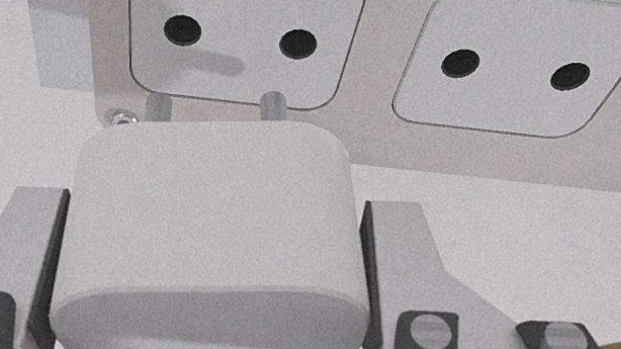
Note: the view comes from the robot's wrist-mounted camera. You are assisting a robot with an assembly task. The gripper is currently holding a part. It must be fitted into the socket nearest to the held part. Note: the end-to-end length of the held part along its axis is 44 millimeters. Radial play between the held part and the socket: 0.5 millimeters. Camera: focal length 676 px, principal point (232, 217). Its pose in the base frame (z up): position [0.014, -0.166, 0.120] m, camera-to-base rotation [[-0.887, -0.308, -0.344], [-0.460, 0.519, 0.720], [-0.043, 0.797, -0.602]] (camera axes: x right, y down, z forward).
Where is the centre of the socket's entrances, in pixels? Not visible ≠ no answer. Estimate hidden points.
(240, 37)
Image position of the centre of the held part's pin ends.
(216, 99)
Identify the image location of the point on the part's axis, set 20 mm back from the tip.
(214, 192)
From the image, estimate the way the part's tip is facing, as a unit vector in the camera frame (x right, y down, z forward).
[0.00, -0.80, 0.60]
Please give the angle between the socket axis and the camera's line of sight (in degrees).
38
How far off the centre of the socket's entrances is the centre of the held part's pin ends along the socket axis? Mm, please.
6.1 mm
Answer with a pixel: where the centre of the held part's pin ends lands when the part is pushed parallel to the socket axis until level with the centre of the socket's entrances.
(218, 74)
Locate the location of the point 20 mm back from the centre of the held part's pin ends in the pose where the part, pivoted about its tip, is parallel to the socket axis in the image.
(208, 191)
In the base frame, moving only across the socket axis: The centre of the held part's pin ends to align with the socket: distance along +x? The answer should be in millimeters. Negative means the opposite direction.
0.3
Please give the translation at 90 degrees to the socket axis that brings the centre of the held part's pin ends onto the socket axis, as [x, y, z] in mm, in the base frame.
[0.3, -8.8, 0.0]
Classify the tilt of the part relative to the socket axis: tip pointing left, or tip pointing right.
left
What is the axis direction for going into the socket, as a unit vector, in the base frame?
[0.00, 0.00, -1.00]
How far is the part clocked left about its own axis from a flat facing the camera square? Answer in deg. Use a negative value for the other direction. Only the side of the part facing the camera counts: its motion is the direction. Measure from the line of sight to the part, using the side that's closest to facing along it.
3
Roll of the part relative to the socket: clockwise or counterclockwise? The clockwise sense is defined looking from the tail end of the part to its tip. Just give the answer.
counterclockwise
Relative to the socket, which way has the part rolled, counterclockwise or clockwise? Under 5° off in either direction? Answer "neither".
counterclockwise
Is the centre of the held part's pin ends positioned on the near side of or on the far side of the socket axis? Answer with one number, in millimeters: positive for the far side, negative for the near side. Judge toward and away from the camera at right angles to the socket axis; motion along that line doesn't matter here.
8.2
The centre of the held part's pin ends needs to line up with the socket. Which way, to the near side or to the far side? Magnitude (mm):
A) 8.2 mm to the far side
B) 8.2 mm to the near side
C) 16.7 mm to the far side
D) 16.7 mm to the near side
B
